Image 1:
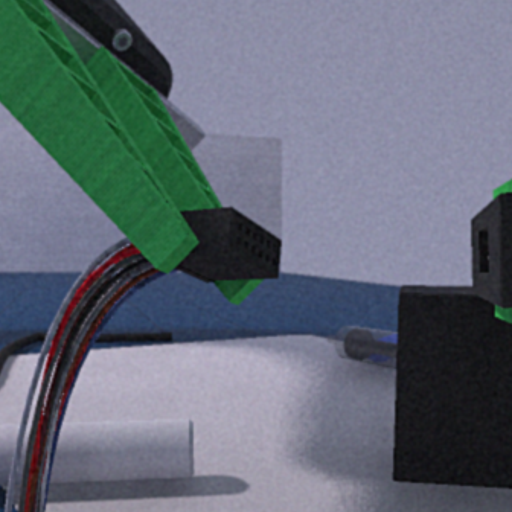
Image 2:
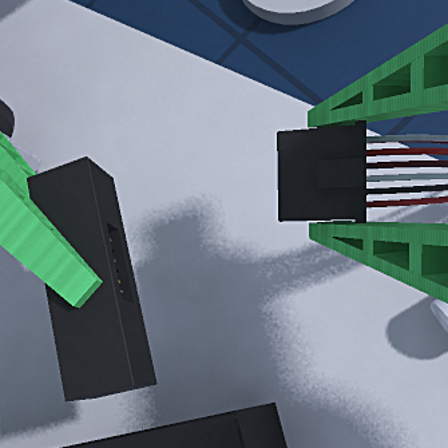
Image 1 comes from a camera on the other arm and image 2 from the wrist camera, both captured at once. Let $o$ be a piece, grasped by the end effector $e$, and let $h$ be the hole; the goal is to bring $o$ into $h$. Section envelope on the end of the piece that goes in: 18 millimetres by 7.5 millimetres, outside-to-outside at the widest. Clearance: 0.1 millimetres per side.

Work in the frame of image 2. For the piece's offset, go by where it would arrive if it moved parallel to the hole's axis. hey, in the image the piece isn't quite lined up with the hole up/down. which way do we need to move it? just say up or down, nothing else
down
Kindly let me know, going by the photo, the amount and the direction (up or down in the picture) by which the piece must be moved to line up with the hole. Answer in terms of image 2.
Down, 7.7 mm
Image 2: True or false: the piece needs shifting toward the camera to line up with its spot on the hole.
False
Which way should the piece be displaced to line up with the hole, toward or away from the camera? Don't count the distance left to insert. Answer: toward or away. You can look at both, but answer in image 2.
away
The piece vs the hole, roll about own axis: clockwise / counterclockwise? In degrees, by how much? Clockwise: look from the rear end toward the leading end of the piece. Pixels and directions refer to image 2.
counterclockwise, 16°
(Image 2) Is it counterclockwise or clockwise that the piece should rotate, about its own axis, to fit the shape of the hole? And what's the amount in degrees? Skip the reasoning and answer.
clockwise, 16°
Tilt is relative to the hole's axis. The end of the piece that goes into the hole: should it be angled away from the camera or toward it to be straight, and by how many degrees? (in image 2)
Toward the camera, 6°
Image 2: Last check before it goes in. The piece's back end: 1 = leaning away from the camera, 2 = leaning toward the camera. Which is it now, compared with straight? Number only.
2
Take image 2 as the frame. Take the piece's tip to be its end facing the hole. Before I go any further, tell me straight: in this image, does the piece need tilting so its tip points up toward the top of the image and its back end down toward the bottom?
No
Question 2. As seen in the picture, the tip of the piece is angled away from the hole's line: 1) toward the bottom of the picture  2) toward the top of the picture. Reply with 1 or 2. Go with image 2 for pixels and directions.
2
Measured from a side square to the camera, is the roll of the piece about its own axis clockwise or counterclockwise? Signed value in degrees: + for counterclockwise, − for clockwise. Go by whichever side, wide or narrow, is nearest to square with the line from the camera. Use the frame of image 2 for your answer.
-1
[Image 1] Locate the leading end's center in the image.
(257, 244)
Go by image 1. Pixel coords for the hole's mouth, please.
(483, 251)
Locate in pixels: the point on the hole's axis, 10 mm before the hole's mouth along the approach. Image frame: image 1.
(425, 254)
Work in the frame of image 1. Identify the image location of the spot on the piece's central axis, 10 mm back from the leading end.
(209, 247)
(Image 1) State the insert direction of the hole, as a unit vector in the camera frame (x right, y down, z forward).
[0.98, -0.03, -0.18]
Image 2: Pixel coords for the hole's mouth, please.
(120, 263)
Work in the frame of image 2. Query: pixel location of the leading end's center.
(279, 177)
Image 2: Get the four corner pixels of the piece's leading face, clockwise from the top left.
(276, 131), (281, 134), (282, 219), (278, 221)
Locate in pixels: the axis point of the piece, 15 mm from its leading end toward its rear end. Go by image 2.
(357, 173)
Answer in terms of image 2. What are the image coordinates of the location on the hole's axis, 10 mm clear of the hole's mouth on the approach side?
(161, 251)
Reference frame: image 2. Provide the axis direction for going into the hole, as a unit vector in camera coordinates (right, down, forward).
[-0.92, 0.27, 0.30]
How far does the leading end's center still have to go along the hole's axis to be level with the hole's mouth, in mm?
38.9 mm
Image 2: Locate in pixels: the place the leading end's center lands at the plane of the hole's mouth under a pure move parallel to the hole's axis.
(109, 231)
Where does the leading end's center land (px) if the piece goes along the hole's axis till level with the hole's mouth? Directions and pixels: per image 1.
(487, 229)
